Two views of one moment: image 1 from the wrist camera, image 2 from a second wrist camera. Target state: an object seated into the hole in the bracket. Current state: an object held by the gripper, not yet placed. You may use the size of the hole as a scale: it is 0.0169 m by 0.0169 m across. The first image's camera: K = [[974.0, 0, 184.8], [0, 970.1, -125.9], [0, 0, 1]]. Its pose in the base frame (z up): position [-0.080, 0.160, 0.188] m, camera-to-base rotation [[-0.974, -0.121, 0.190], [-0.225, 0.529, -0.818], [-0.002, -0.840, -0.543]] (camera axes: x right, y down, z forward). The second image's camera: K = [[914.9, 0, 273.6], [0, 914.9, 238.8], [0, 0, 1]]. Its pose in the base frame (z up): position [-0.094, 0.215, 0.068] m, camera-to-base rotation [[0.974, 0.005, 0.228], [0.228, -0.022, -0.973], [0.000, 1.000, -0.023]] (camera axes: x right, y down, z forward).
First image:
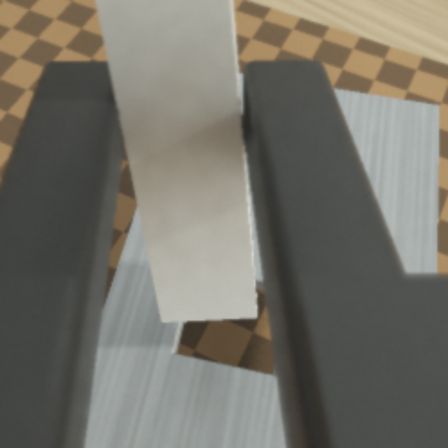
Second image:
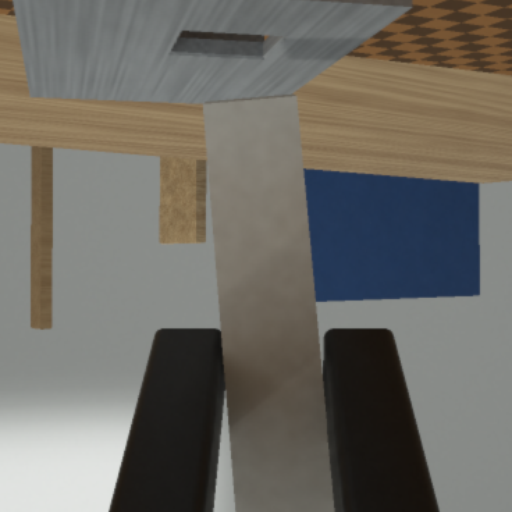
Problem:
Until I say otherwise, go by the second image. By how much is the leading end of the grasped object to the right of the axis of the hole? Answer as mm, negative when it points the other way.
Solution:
4
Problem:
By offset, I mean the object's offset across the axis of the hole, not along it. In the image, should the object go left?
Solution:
Yes
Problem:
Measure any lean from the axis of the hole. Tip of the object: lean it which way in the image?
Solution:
Right
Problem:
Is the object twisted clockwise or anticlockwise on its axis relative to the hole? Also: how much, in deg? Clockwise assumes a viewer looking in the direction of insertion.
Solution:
anticlockwise, 13 degrees
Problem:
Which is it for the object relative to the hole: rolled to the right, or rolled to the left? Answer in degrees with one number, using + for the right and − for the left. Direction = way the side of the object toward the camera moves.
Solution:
-13
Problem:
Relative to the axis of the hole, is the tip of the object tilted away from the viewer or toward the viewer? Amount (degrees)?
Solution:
away, 5 degrees
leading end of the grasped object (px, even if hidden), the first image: (208, 276)
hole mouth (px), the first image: (232, 316)
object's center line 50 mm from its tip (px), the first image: (181, 84)
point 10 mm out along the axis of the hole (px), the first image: (234, 282)
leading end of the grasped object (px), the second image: (250, 108)
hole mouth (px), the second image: (225, 46)
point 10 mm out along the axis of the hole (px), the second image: (225, 103)
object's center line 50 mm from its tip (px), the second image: (275, 399)
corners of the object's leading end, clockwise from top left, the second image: (205, 101), (293, 94), (291, 115), (212, 122)
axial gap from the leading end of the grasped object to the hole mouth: 11 mm
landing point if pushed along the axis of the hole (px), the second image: (250, 46)
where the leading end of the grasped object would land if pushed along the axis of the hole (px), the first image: (207, 314)
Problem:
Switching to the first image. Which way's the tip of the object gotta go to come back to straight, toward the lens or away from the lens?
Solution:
Toward
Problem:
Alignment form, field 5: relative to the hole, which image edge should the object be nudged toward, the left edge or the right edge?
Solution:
Right edge
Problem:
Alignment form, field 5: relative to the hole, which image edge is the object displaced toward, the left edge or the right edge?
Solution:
Left edge
